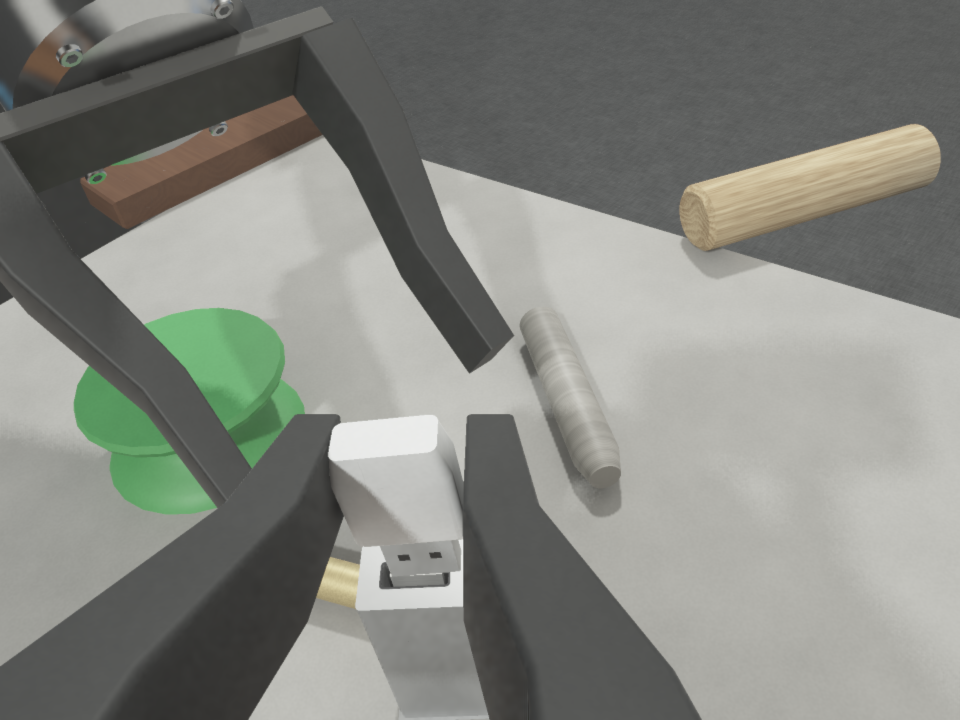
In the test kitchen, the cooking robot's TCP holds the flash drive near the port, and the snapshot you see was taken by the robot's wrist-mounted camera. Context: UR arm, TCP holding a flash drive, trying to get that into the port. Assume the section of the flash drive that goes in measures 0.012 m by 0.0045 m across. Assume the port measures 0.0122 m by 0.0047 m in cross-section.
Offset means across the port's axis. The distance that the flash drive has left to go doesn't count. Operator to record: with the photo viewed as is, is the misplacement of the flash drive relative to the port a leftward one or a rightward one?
Rightward

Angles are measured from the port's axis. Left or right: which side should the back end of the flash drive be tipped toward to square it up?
Right

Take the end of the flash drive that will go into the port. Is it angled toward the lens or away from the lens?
Toward the lens

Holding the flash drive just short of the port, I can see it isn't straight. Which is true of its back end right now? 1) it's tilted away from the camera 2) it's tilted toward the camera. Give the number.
1

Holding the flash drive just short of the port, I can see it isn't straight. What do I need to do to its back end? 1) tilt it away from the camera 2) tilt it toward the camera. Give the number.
2

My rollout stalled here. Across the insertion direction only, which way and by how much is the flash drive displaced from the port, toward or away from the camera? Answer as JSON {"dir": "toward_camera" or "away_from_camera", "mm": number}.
{"dir": "toward_camera", "mm": 4.0}

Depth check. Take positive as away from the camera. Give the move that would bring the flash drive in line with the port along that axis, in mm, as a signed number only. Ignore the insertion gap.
+4.0

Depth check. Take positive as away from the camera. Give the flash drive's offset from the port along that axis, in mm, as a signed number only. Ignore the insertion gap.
-4.0
